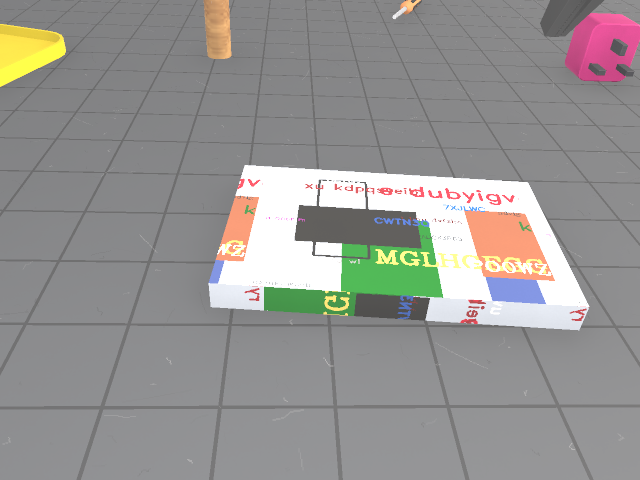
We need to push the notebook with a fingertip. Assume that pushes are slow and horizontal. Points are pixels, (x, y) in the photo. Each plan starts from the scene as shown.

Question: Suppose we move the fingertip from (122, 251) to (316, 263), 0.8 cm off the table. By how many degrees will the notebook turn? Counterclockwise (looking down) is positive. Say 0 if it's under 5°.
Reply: 14

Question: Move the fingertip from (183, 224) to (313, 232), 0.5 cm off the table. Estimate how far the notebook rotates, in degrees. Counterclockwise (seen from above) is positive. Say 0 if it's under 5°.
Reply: 0

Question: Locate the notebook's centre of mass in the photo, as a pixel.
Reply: (389, 236)

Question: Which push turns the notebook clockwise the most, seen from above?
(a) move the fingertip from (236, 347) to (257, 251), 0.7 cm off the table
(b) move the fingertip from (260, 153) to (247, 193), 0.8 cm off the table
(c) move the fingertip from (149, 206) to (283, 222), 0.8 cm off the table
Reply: (a)

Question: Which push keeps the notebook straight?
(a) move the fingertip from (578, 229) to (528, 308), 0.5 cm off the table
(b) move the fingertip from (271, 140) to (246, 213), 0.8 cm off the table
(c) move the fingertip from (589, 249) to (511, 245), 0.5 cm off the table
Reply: (c)

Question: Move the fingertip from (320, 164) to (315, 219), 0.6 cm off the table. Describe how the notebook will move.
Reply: It slides, and turns counterclockwise by about 25° (seen from above).
